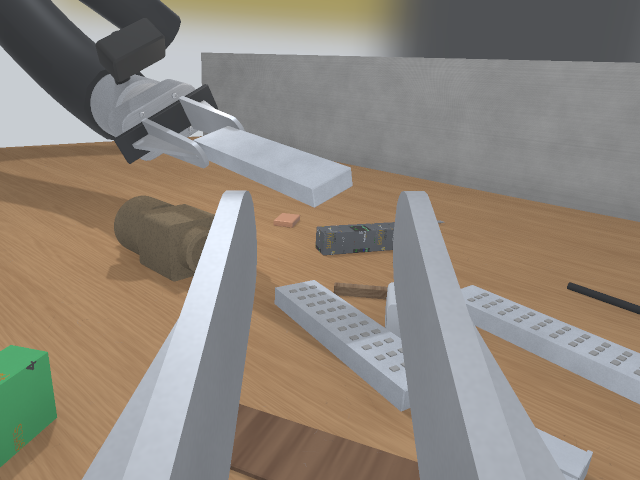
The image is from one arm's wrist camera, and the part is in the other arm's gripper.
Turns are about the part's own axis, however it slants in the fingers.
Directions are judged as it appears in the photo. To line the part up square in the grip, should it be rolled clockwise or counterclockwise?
counterclockwise
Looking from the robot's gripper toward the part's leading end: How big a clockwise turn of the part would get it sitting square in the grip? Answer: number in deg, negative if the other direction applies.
11
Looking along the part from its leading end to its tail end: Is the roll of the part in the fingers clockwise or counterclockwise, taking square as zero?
clockwise
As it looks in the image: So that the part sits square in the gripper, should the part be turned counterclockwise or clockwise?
counterclockwise
